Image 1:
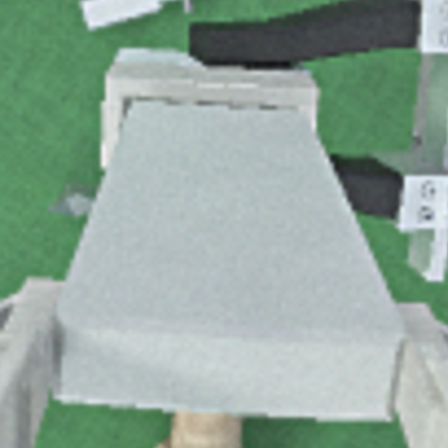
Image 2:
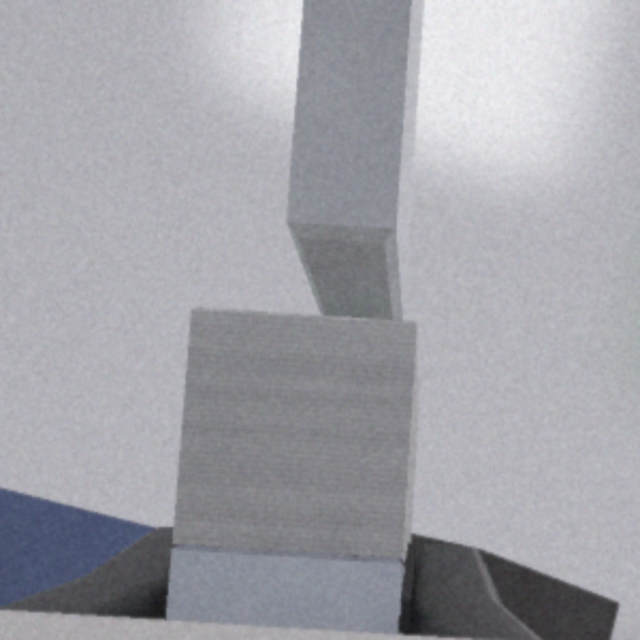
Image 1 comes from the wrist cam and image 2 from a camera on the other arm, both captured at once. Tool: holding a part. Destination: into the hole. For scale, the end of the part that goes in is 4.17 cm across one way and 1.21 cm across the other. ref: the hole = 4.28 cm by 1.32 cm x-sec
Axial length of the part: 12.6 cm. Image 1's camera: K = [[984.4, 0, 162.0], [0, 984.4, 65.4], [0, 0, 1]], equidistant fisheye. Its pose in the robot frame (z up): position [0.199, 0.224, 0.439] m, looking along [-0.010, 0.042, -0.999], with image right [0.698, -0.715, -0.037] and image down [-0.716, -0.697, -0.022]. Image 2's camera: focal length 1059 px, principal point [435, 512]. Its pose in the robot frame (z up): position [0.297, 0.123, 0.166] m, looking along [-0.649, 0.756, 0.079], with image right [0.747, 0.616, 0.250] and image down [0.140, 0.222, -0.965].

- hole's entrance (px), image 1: [209, 130]
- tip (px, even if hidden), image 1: [217, 129]
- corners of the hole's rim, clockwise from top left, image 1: [125, 99], [296, 110], [291, 161], [122, 150]
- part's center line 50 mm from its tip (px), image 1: [220, 189]
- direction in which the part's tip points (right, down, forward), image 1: [0.04, -0.17, 0.98]
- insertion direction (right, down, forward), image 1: [0.04, -0.17, 0.98]
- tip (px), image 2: [353, 290]
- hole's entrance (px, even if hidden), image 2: [327, 366]
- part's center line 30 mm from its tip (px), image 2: [368, 67]
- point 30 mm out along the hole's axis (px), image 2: [343, 143]
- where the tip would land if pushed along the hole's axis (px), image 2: [347, 364]
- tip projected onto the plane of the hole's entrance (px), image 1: [217, 120]

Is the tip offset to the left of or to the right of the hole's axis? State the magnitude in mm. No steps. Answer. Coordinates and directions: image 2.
right, 3 mm

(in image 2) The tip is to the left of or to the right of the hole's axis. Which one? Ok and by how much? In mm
right, 3 mm

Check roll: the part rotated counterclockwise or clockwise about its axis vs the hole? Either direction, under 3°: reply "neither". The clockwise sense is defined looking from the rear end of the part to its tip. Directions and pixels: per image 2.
neither

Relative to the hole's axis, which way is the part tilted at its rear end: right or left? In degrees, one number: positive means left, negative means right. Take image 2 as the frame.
0

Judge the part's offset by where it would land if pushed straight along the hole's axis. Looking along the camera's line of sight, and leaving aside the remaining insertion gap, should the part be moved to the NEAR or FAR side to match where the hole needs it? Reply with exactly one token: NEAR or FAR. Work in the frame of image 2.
FAR

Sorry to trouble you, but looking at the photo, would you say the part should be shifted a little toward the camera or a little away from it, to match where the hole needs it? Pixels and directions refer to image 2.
away
